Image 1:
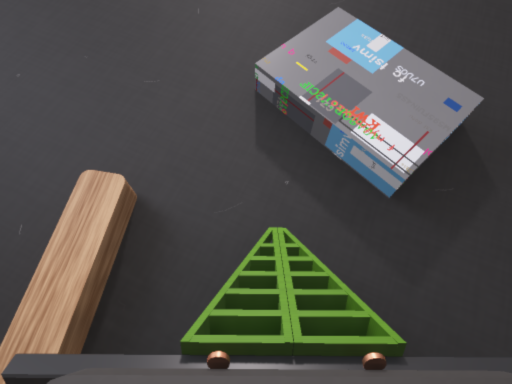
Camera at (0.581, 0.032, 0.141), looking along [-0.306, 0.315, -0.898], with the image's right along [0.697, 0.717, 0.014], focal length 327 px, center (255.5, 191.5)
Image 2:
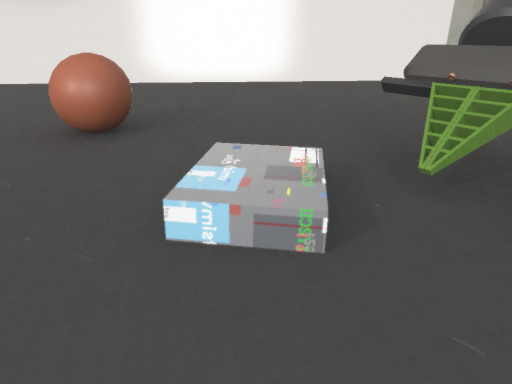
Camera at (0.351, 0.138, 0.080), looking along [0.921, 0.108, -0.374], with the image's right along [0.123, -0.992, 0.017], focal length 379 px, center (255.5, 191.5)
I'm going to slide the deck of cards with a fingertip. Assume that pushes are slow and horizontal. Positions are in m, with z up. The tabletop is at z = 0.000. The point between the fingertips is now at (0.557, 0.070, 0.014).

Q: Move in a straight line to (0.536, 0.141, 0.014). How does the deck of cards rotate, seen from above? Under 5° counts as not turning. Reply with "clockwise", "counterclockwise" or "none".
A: none

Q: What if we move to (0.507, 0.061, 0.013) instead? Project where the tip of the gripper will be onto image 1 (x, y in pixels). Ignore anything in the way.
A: (183, 169)

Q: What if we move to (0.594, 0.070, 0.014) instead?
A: (349, 301)
